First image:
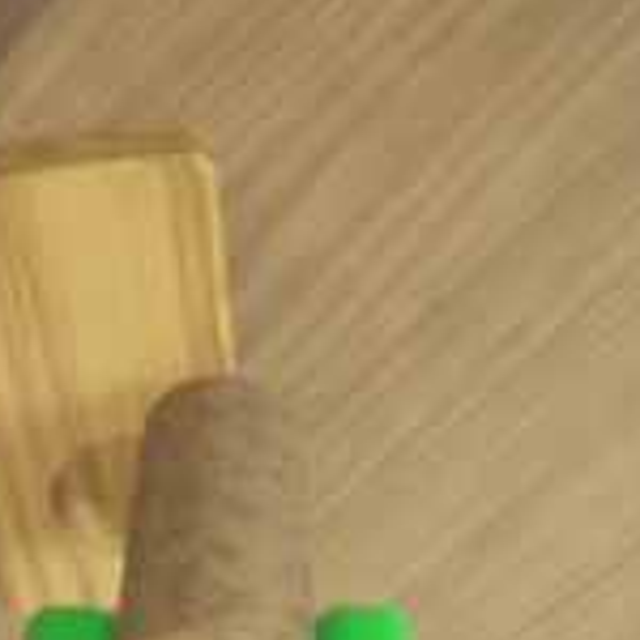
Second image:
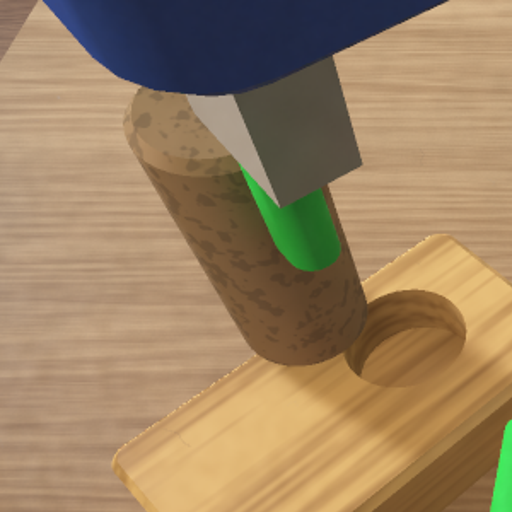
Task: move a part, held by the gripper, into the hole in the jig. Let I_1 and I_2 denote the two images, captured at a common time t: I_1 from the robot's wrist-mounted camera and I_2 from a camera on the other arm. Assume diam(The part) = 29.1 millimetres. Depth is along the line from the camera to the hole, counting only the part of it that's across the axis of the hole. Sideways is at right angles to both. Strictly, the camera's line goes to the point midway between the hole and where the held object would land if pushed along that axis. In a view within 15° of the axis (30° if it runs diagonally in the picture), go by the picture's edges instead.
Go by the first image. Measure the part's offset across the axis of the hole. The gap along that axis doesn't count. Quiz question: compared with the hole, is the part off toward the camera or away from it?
Toward it
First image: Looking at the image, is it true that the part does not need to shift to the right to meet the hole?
Yes
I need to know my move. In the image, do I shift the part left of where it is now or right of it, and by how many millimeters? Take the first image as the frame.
Left of it, 18.9 mm
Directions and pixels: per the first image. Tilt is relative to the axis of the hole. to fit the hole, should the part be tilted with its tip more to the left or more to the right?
left
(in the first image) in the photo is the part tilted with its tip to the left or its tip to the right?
right
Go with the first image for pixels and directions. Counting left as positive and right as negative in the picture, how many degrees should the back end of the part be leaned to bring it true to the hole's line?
-6°
